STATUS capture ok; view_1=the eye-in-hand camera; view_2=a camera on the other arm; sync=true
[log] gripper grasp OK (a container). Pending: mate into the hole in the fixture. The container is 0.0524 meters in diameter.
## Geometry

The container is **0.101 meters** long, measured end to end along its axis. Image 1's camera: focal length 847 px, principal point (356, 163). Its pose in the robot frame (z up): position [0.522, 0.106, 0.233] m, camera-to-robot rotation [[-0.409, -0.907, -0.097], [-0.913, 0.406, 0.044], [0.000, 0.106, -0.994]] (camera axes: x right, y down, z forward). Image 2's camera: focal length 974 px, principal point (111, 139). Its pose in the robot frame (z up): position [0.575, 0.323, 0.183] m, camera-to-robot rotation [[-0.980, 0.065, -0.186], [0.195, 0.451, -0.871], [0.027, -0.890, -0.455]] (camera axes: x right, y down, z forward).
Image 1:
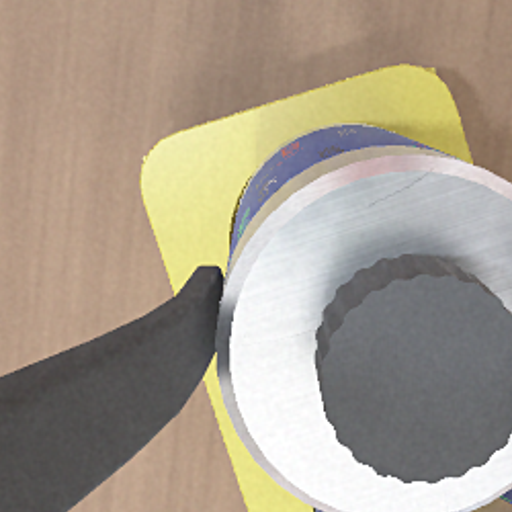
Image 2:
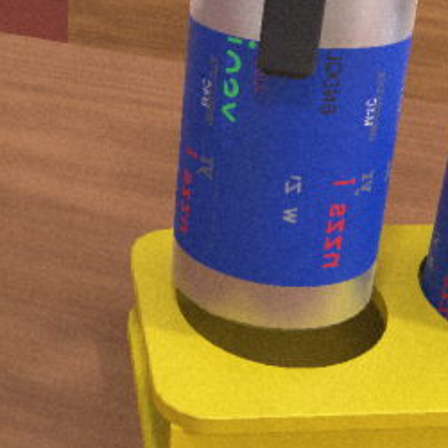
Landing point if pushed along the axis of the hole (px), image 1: (346, 228)
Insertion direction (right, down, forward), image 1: [0.00, -0.11, 0.99]
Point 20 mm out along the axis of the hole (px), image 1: (341, 260)
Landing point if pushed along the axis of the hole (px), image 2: (267, 295)
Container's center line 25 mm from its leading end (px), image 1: (357, 252)
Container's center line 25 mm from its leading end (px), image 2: (278, 196)
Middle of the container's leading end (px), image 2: (268, 282)
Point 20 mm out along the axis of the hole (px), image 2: (288, 235)
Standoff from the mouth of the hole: 4.2 mm
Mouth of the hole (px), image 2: (280, 299)
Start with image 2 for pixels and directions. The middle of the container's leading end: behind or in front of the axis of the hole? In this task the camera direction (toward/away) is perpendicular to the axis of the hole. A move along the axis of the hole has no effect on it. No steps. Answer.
Behind
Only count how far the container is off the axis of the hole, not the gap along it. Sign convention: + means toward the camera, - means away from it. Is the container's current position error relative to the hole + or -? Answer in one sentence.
The error is -.
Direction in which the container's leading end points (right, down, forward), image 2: [-0.04, 0.93, 0.35]
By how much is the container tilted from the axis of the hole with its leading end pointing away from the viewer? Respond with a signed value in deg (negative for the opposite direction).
-6
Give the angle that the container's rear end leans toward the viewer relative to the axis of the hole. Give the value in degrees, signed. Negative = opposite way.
-6
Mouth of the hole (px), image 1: (342, 242)
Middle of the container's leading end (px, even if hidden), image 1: (345, 231)
